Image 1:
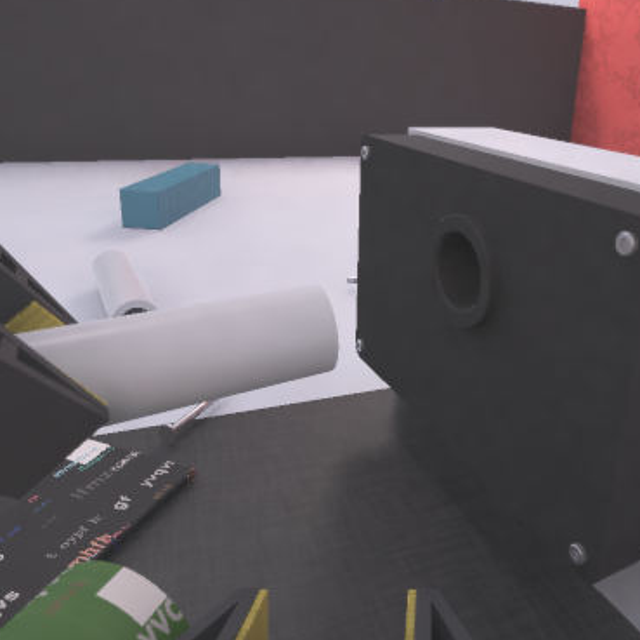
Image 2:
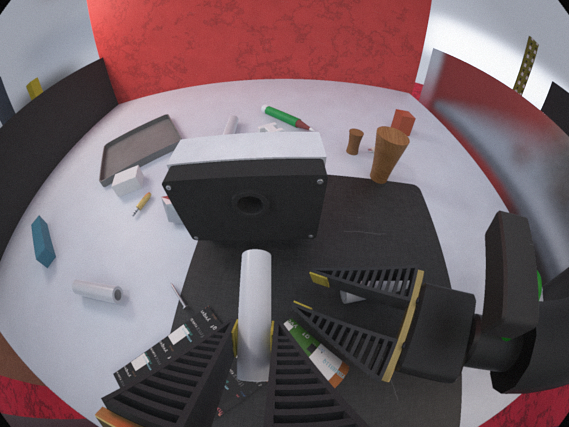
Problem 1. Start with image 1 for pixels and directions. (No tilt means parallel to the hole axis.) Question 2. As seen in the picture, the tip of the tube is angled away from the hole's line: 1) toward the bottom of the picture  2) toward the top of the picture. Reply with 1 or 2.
2
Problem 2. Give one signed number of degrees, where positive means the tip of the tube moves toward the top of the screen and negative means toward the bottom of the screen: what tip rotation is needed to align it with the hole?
-2
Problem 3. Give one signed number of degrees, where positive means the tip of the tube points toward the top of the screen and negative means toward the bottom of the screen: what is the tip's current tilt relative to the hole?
2
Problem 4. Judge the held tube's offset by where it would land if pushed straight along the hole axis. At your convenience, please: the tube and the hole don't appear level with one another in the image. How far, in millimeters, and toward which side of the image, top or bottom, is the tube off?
Toward the bottom, 7.8 mm
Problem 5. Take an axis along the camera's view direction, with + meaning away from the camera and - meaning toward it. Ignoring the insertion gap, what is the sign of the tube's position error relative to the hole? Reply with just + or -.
-
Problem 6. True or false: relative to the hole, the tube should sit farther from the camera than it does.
True
